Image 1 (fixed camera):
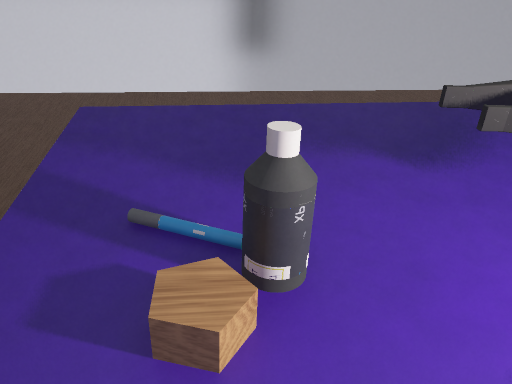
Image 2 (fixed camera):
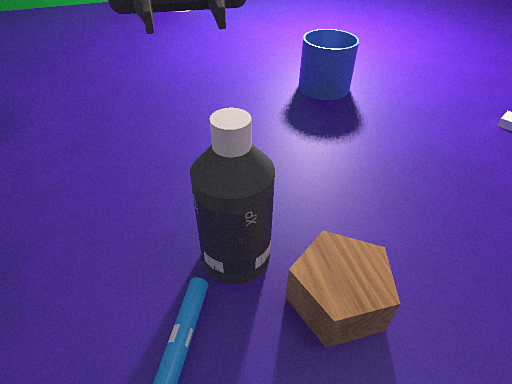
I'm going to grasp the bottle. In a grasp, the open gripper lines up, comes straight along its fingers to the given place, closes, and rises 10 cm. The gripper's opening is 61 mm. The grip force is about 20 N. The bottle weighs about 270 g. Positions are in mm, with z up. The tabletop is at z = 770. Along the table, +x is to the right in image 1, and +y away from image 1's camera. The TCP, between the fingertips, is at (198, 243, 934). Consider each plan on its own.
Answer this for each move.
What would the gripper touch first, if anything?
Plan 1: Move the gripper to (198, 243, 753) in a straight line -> The table
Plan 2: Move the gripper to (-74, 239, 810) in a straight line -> The bottle
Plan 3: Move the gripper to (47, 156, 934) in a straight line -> Nothing
